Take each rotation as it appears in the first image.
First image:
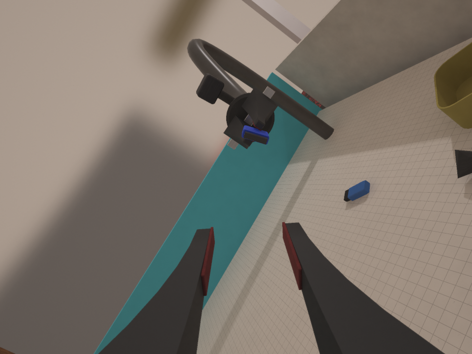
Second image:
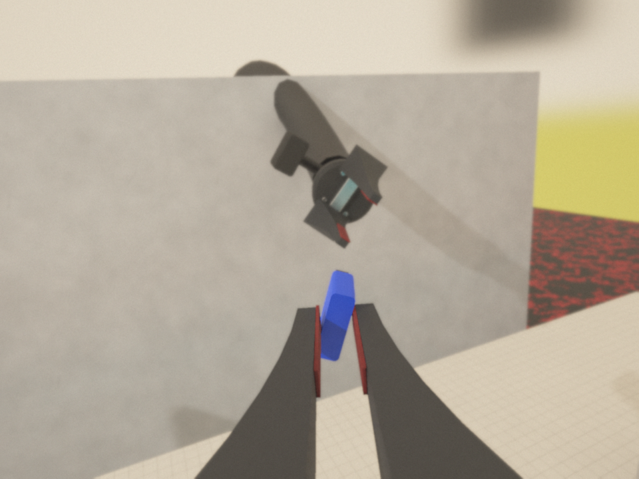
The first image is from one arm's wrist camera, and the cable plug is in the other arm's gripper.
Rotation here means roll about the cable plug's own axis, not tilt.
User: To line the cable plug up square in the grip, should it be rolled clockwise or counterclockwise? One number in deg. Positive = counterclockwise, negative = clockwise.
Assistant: -18
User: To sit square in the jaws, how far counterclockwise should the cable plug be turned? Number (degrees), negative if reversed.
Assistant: -18
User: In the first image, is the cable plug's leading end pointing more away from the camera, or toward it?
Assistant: Toward
